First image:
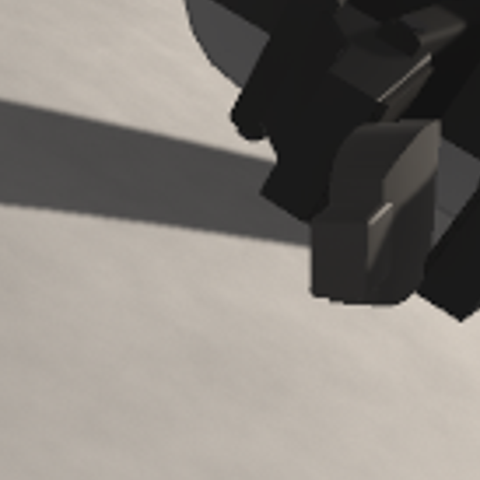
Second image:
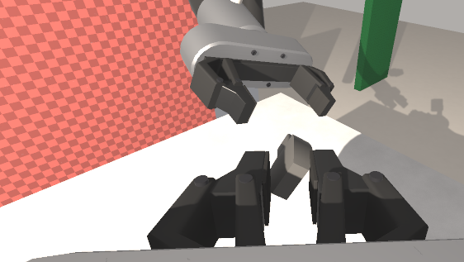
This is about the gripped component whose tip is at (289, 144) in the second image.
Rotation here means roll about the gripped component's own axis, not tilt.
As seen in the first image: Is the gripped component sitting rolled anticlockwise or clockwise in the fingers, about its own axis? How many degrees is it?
31° anticlockwise
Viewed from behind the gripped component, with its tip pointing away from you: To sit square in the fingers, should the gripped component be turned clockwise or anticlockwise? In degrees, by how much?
31° anticlockwise
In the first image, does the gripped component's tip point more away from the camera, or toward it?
toward
